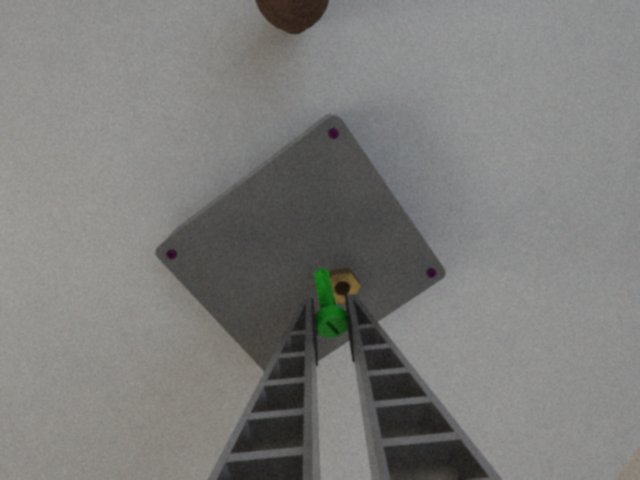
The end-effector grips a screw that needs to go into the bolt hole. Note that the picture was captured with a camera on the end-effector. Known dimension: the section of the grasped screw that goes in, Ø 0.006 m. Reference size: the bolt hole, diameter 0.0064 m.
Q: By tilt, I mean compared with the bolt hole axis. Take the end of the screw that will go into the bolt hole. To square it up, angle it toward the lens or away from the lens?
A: Away from the lens
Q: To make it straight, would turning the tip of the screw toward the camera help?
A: No
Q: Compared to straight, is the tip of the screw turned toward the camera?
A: Yes
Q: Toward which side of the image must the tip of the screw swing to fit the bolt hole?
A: Right
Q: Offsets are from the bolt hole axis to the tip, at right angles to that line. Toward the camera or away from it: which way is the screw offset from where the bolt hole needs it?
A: Toward
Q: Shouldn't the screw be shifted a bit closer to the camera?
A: No
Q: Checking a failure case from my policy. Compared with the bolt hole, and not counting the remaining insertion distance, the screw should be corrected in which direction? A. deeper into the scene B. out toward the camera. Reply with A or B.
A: A
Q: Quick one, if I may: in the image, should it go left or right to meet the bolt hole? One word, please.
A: right
